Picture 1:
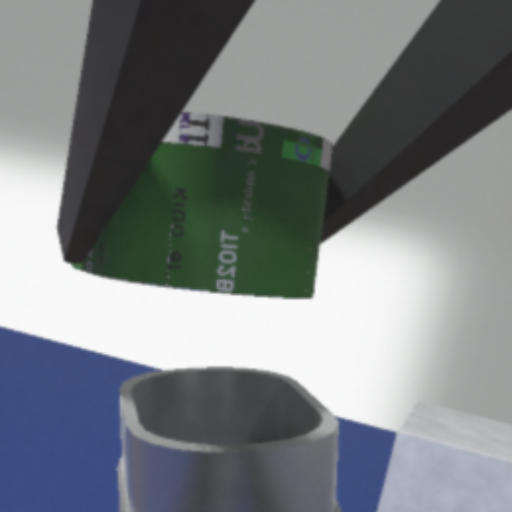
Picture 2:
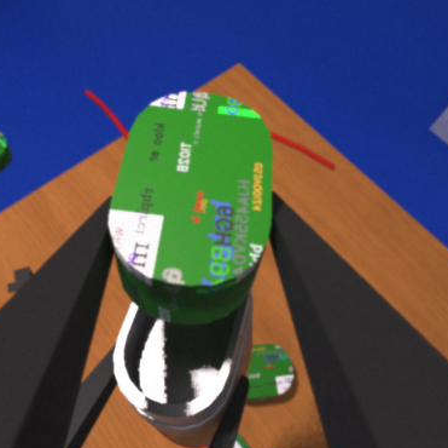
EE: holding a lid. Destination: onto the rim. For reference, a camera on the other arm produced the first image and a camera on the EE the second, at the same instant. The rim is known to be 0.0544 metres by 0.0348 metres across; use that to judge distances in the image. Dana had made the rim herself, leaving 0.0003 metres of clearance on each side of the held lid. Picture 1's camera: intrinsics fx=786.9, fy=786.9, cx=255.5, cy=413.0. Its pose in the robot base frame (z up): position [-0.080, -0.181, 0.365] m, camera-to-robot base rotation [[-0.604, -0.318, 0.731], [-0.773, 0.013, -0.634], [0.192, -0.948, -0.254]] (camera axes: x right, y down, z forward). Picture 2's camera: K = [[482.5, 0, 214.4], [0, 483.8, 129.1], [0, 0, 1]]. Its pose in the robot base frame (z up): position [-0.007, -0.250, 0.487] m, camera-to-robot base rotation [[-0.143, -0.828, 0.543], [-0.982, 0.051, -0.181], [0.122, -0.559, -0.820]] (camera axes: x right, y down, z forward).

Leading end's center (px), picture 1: (186, 281)
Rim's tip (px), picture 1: (221, 401)
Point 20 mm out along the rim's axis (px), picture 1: (220, 289)
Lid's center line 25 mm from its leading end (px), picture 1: (197, 149)
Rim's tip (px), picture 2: (184, 316)
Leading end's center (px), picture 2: (192, 224)
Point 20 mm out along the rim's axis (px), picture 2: (177, 293)
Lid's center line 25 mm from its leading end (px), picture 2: (196, 178)
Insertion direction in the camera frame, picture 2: [0.05, 0.62, 0.79]
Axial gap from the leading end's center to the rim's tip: 18.6 mm
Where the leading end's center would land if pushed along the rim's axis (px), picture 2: (197, 249)
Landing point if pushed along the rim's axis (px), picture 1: (187, 373)

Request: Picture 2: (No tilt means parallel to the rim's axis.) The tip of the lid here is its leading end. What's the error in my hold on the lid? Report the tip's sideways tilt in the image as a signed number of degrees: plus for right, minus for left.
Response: -7.5°

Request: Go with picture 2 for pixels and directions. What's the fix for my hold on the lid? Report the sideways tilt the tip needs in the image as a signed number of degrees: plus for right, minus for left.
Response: 7.5°

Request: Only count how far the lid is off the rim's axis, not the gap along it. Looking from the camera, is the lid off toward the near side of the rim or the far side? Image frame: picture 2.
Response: Far side

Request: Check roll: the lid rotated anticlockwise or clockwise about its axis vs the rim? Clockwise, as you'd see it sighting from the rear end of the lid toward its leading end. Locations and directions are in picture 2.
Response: Anticlockwise

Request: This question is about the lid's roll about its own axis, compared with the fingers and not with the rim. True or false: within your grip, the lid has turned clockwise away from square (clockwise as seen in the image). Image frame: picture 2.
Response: True

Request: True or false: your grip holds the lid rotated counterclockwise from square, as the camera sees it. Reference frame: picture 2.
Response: False
